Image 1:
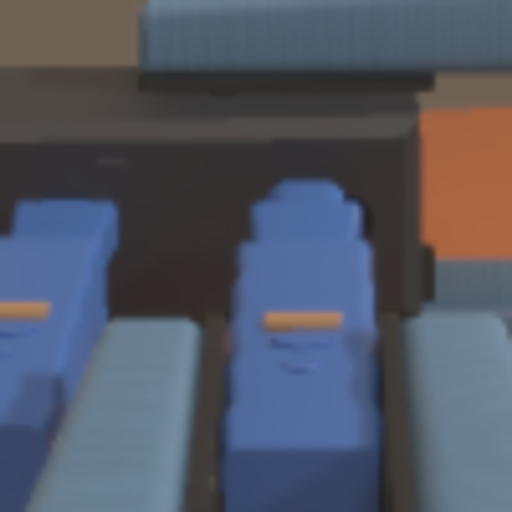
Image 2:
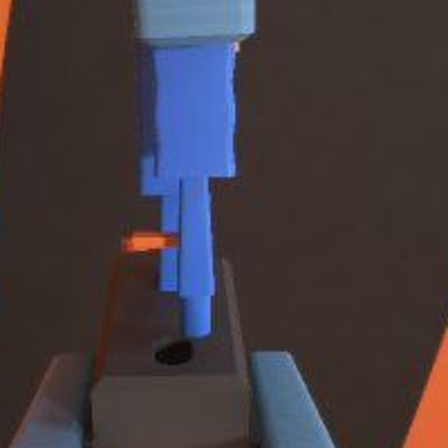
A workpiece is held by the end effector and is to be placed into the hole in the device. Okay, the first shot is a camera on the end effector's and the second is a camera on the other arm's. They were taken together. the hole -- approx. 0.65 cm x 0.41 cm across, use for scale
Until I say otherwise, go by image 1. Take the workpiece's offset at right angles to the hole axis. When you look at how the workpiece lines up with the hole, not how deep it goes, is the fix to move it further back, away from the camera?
Yes

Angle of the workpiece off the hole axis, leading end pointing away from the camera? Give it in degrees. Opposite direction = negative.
0.0

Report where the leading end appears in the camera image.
(305, 201)

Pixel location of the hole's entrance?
(328, 223)

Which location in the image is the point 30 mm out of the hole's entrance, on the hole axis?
(332, 395)

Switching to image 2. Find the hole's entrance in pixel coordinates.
(173, 349)

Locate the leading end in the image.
(195, 326)

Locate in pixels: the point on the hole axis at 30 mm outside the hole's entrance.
(167, 83)

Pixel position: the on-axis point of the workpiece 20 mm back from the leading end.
(193, 155)

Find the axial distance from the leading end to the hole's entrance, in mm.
2

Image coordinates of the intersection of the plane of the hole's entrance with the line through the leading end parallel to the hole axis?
(195, 342)

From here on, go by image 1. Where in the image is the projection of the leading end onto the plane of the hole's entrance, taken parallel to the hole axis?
(305, 192)
